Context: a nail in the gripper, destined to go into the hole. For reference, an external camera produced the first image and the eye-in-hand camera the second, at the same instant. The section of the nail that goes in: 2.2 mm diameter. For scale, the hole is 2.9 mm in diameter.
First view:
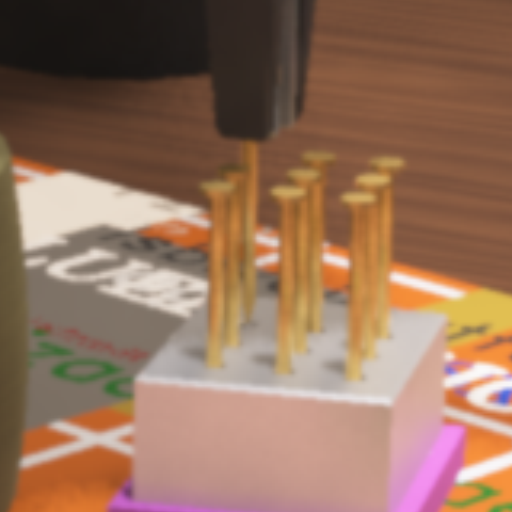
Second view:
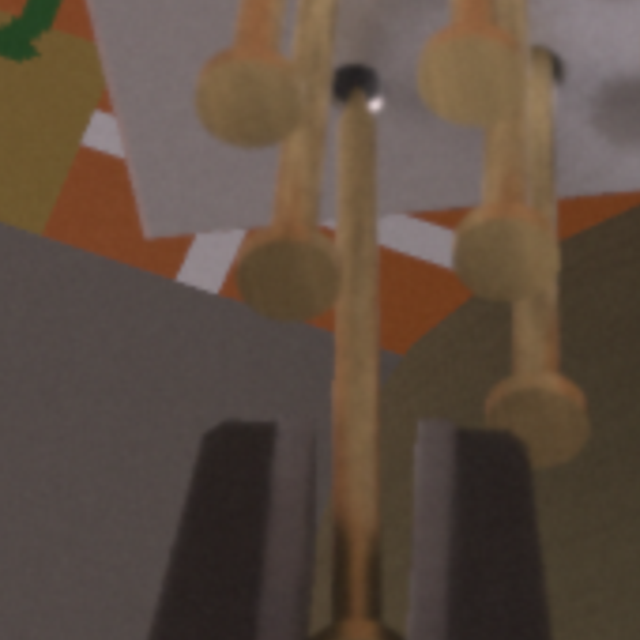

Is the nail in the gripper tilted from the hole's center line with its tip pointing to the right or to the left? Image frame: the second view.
left

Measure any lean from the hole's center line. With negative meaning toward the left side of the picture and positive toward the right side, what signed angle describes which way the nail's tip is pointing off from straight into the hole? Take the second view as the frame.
-3°

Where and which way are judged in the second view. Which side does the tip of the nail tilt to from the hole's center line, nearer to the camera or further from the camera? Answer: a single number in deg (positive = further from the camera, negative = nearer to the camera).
+1
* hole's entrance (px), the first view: (247, 323)
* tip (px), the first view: (247, 323)
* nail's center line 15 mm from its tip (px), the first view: (248, 225)
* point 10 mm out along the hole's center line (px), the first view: (248, 257)
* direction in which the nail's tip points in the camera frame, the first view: [-0.01, 0.94, 0.35]
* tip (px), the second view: (357, 88)
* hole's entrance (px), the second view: (356, 89)
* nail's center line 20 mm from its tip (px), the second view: (357, 350)
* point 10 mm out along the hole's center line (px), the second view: (345, 213)
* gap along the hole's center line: 0.2 mm
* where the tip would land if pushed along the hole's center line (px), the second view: (357, 86)
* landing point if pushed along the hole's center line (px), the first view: (247, 324)

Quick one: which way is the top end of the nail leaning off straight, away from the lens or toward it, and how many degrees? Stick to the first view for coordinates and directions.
Toward the lens, 3°

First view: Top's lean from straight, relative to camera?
3° toward the camera.
